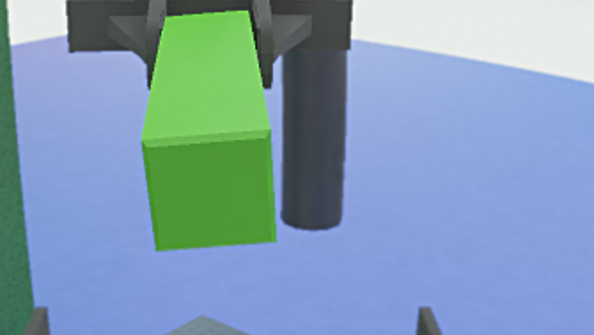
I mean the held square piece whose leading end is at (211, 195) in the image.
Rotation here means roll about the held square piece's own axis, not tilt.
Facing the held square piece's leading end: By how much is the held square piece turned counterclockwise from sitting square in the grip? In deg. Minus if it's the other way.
4
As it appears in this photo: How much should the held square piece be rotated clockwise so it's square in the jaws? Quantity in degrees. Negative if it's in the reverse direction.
4
